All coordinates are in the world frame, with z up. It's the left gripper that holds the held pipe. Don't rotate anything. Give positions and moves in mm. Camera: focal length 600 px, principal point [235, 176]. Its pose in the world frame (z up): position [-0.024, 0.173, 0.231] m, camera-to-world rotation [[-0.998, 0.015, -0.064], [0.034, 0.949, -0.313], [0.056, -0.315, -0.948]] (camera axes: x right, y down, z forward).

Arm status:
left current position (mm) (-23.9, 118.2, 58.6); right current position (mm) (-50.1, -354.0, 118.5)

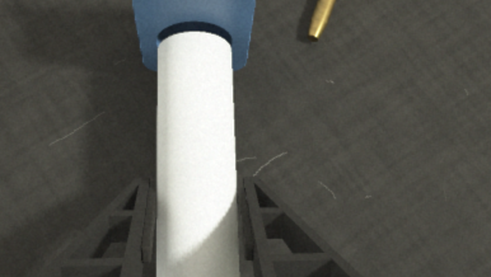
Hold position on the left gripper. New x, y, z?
(-23.9, 118.2, 58.6)

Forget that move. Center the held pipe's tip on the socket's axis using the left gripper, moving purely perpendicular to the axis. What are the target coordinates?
(-23.9, 118.2, 58.8)
